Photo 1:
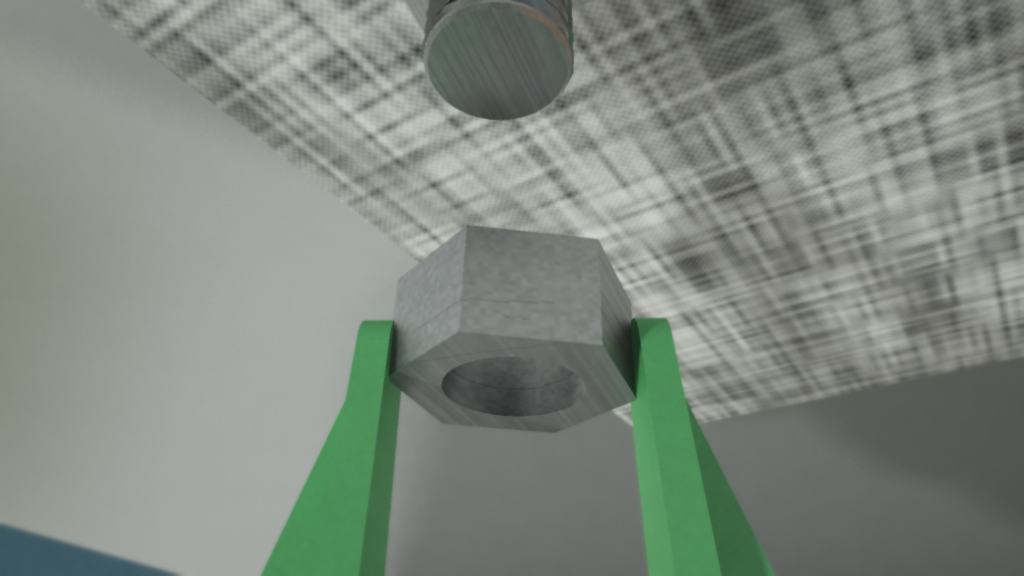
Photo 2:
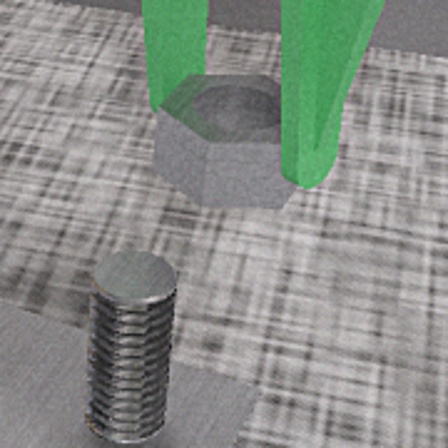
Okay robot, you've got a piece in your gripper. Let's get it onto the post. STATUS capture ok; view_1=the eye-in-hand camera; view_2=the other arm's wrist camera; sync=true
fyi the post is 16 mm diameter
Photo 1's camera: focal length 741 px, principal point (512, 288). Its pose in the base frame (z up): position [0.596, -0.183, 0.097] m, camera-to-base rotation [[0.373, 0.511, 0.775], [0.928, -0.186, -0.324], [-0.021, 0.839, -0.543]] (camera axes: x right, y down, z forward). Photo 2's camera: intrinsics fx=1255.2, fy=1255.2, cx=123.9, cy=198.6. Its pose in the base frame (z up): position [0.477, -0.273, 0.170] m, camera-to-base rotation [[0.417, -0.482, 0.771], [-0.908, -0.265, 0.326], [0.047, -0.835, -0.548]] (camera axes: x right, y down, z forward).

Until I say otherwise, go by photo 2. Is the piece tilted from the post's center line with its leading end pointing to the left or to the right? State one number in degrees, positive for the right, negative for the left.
-1

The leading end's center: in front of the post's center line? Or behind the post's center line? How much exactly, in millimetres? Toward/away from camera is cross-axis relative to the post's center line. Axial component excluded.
21 mm behind

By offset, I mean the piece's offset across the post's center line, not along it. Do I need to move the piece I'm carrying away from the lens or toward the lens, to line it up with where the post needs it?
I need to move it toward the lens.
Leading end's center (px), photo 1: (516, 289)
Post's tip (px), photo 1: (497, 68)
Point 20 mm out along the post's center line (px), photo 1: (490, 222)
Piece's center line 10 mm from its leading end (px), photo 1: (514, 361)
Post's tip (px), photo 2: (134, 274)
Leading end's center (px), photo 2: (230, 171)
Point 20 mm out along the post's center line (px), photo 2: (140, 179)
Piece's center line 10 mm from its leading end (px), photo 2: (236, 124)
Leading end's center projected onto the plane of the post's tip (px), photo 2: (225, 215)
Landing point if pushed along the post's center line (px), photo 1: (517, 226)
